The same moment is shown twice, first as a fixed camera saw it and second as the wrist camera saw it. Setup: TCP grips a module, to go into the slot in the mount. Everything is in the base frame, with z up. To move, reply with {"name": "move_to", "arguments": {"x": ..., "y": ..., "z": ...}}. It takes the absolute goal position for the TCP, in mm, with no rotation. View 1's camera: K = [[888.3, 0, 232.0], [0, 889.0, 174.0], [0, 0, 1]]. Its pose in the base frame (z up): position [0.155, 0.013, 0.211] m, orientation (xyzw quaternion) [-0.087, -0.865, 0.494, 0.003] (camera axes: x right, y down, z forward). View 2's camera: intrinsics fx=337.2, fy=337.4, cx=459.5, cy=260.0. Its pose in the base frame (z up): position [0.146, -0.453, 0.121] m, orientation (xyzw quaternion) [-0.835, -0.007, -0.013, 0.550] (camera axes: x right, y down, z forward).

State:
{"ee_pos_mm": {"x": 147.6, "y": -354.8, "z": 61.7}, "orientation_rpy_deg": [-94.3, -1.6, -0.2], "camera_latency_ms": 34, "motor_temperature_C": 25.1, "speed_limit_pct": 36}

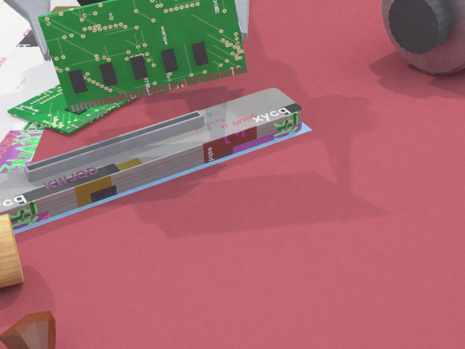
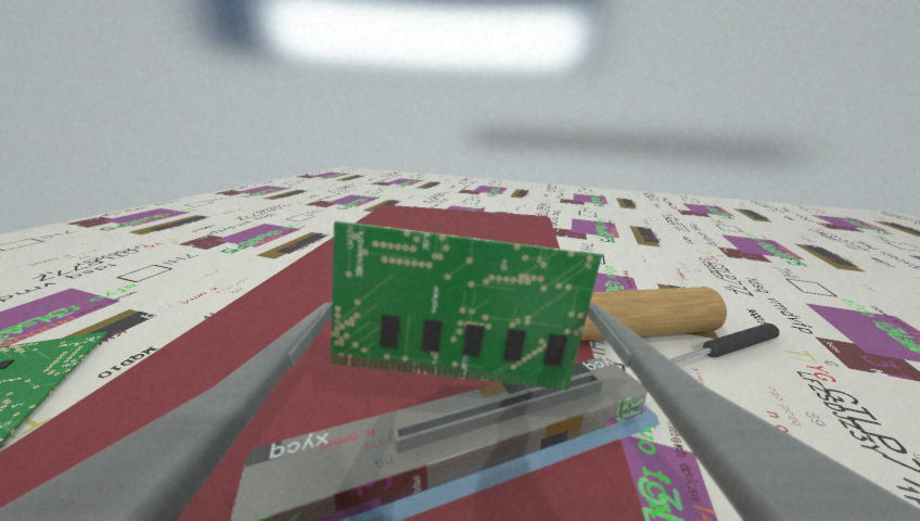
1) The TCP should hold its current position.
{"name": "move_to", "arguments": {"x": 147.6, "y": -354.8, "z": 61.7}}
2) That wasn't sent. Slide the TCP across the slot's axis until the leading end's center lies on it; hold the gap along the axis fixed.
{"name": "move_to", "arguments": {"x": 169.4, "y": -347.0, "z": 61.7}}
